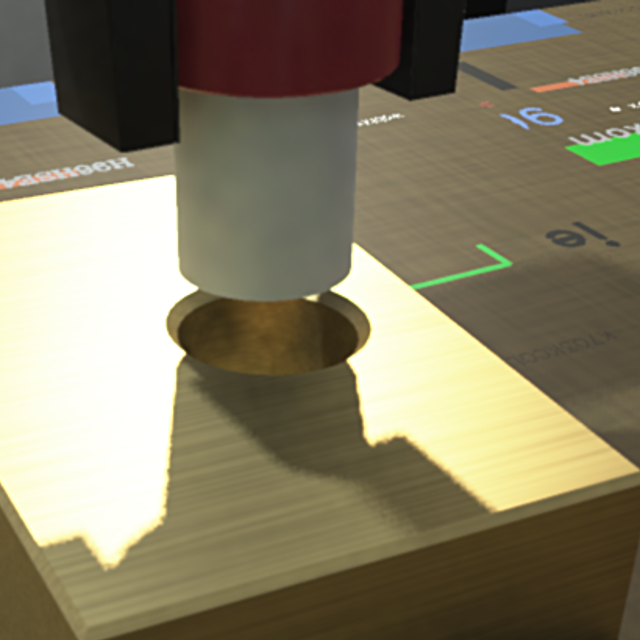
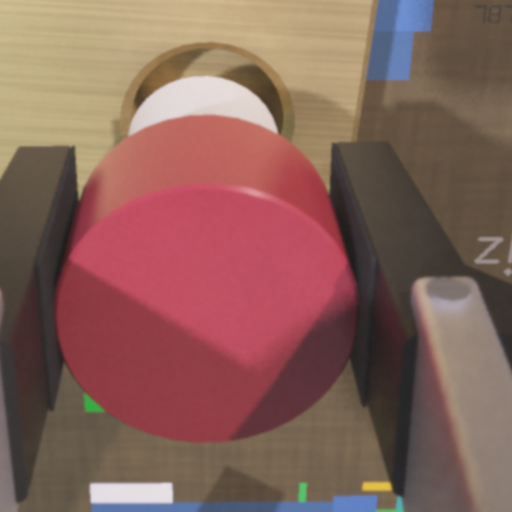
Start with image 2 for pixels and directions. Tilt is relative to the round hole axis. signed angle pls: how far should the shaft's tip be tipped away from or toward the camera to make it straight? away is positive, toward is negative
-3°

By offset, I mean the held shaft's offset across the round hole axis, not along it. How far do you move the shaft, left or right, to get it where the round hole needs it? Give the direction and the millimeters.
1.0 mm right

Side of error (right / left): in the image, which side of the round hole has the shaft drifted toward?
Left
